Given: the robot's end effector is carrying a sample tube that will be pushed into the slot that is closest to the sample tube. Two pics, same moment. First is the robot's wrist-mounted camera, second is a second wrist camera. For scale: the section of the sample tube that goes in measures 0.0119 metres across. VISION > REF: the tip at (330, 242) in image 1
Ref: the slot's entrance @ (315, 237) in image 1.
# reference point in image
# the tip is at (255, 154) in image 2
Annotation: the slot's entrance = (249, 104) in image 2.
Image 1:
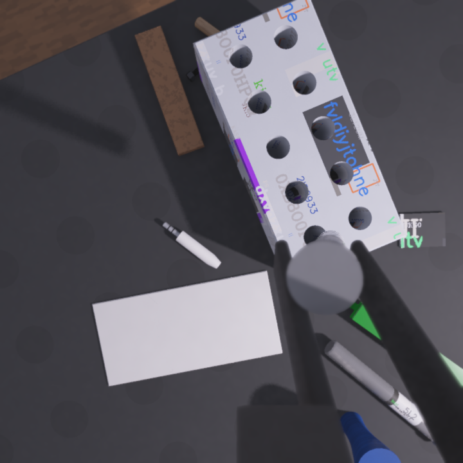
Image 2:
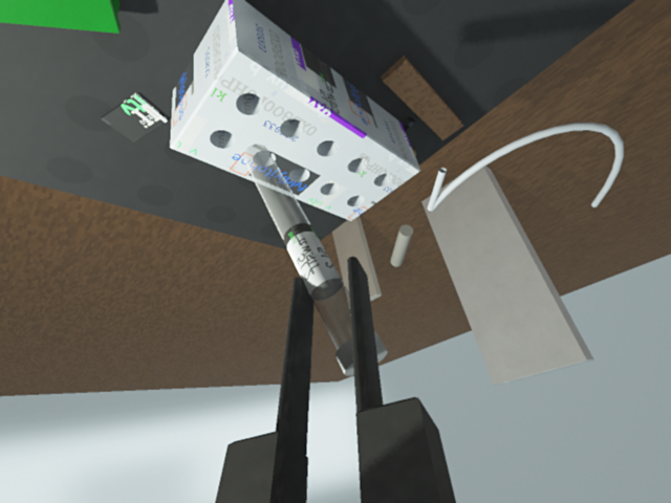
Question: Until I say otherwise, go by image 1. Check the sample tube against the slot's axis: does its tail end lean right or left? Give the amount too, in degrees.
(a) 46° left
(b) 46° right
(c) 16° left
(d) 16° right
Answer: c
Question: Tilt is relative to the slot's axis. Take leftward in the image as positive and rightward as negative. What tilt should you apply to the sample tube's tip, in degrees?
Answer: 16°
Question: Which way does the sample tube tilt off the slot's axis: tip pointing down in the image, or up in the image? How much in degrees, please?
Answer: Up, 1°
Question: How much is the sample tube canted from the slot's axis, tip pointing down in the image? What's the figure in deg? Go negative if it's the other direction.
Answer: -1
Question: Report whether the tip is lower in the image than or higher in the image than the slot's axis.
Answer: Lower
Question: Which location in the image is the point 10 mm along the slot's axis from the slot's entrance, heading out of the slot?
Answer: (319, 237)
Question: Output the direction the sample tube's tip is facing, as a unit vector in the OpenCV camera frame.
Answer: [0.27, -0.04, 0.96]
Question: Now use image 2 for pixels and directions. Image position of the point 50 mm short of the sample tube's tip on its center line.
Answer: (295, 228)
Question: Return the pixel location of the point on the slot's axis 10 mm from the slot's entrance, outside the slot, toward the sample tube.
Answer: (250, 117)
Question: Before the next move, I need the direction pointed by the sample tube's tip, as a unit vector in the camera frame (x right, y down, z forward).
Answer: [-0.42, -0.72, 0.55]
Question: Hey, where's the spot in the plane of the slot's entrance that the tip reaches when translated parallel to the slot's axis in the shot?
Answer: (249, 102)
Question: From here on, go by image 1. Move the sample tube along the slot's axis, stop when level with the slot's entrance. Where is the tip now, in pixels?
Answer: (313, 238)
